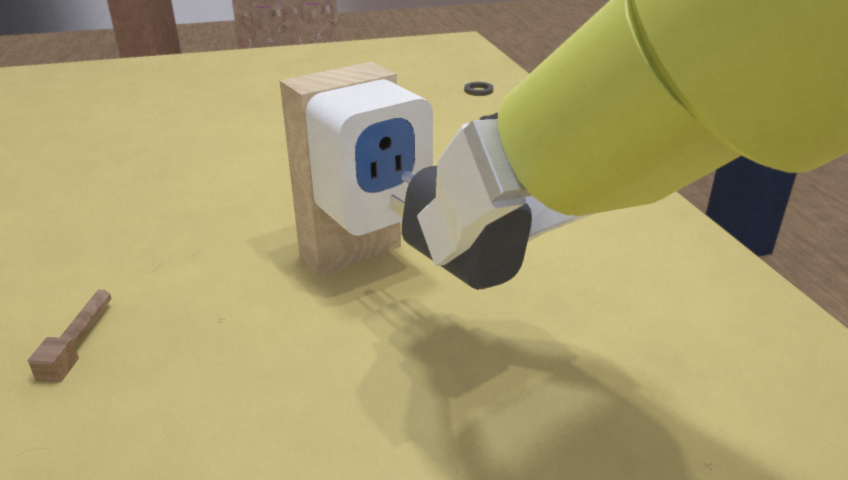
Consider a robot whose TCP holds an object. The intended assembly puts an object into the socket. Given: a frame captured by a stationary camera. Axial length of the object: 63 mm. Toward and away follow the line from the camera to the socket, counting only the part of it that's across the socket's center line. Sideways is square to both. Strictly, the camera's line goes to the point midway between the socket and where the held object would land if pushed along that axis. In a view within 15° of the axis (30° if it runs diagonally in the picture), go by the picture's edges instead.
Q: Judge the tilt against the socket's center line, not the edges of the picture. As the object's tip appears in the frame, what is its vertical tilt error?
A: Tip tilted down
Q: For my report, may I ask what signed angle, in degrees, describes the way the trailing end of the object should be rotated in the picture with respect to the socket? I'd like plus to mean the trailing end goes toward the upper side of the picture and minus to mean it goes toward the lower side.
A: -2.6°
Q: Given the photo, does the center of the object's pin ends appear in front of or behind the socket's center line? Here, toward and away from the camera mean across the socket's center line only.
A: Behind
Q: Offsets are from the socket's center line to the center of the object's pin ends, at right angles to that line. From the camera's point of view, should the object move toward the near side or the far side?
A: Toward the near side.
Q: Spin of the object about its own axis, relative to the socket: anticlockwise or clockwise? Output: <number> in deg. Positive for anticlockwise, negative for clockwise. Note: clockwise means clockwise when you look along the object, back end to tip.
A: -11.0
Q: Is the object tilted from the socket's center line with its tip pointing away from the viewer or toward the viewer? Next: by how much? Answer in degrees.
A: Toward, 1.6 deg
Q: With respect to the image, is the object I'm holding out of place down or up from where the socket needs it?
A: down
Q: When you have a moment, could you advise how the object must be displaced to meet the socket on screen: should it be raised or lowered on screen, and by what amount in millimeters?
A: Raised, 7 mm
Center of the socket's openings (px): [386, 156]
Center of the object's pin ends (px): [403, 188]
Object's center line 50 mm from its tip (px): [480, 234]
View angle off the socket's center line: 38.8 deg
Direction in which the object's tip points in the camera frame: [-0.61, -0.40, 0.69]
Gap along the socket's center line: 13 mm
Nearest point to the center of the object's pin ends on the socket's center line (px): [402, 167]
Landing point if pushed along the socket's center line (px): [387, 177]
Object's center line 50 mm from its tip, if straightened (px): [475, 238]
